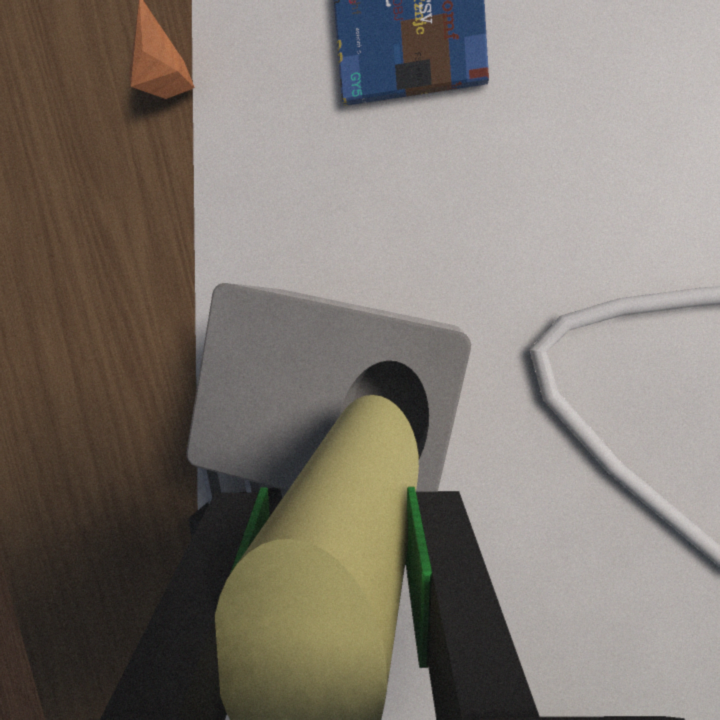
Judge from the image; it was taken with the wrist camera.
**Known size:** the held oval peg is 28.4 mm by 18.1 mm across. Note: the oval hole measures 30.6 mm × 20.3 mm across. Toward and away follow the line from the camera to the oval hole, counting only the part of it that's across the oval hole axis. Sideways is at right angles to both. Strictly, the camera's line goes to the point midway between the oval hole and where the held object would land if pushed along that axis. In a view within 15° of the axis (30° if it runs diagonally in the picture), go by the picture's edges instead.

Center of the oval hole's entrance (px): (382, 427)
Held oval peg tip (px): (373, 463)
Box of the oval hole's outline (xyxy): [336, 360, 429, 492]
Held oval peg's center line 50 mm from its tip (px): (304, 649)
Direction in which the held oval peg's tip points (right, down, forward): [0.17, -0.19, 0.97]
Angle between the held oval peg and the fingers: 11 degrees

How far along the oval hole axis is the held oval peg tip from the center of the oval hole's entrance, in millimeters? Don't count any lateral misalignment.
Can't tell exactly from nearly end-on: roughly 5 to 18 mm. A look from the side would help.
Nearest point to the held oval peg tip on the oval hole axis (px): (374, 442)
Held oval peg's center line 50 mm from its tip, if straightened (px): (311, 608)
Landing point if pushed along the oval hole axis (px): (380, 445)

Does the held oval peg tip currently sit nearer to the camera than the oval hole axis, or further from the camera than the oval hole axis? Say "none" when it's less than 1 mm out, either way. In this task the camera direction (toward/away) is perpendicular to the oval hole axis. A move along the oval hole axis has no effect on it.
Further

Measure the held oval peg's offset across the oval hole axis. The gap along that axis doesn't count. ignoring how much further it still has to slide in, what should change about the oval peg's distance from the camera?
make it closer

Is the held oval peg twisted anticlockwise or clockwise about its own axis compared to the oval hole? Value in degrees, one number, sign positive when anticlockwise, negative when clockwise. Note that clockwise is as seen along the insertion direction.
11

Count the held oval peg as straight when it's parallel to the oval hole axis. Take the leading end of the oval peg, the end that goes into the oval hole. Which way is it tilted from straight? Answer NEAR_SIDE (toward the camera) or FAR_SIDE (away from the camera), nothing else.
NEAR_SIDE
